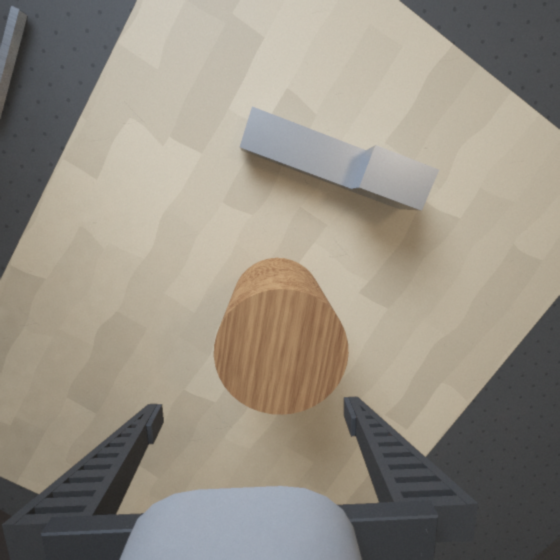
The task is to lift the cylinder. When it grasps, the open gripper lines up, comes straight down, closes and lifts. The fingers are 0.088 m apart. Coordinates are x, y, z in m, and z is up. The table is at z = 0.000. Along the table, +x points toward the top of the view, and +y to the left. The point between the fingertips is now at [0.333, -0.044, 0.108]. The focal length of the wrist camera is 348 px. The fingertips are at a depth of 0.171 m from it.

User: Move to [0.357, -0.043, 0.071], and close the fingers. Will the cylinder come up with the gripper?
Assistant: No
